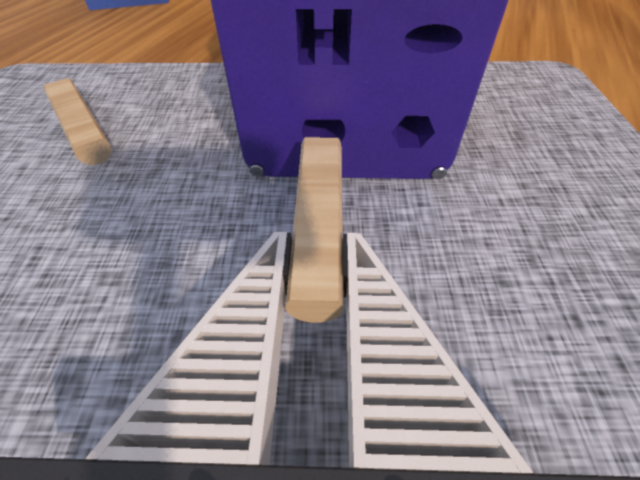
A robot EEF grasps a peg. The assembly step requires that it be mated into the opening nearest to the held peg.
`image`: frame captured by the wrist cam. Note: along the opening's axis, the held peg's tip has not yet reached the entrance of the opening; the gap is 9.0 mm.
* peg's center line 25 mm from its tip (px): x=319, y=194
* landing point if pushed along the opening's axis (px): x=322, y=133
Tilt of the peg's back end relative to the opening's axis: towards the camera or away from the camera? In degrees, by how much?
0°
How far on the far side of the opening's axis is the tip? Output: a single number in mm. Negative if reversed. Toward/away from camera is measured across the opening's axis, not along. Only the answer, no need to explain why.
1
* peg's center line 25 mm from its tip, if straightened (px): x=319, y=194
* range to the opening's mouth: 14.9 cm
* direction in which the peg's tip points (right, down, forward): [0.03, -0.76, 0.65]
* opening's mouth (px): x=323, y=131
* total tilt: 0°
